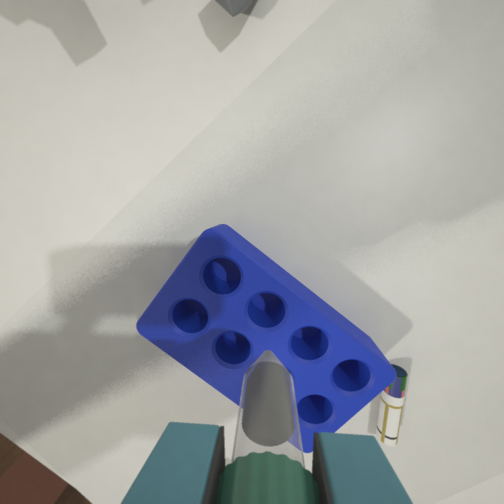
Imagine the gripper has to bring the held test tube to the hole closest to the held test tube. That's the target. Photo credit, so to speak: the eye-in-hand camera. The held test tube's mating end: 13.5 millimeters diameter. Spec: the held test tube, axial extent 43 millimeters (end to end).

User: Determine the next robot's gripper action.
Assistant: It's lined up and straight, so push it straight in.
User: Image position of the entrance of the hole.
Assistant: [266, 312]
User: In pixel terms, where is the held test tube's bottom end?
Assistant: [268, 354]
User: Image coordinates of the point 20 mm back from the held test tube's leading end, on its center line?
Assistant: [267, 409]
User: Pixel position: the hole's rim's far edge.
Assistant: [265, 329]
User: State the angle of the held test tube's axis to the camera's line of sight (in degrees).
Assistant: 35.6
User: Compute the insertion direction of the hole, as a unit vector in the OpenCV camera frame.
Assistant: [0.08, -0.20, 0.98]
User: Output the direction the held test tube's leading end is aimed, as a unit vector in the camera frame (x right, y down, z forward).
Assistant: [0.07, -0.20, 0.98]
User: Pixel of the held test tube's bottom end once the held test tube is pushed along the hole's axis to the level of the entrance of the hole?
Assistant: [268, 314]
